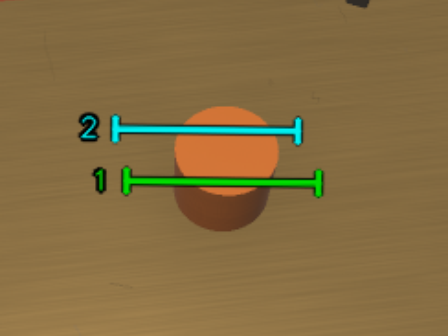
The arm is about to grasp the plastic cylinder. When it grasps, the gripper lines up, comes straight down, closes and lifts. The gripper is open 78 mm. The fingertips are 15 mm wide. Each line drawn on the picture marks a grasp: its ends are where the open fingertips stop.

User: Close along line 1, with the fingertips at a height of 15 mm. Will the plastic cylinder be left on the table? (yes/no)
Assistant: no
